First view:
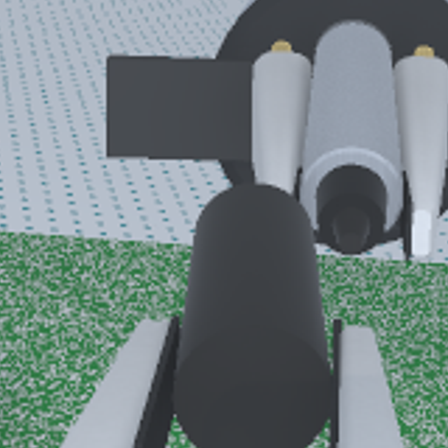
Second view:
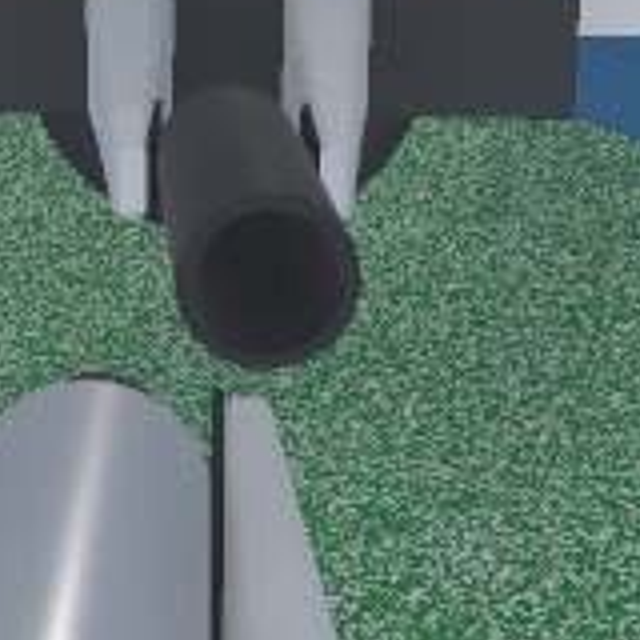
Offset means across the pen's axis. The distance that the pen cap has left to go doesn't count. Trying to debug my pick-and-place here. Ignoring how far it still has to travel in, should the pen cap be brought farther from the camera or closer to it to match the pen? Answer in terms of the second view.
Farther
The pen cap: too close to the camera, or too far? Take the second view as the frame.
Too close
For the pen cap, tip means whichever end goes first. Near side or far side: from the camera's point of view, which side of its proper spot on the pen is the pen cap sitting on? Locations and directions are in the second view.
Near side
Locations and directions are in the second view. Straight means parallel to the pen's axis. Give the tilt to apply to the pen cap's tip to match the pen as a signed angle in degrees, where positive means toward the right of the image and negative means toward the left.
-4.7°
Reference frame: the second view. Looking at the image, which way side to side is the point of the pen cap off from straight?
Right
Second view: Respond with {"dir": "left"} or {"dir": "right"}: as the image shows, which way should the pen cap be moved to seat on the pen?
{"dir": "left"}
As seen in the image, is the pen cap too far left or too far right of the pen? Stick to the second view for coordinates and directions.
Too far right
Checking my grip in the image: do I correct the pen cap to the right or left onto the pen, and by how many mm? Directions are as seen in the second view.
Left, 13 mm
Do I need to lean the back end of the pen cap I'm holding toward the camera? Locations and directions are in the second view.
No.
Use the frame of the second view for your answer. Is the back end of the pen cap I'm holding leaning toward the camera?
Yes.
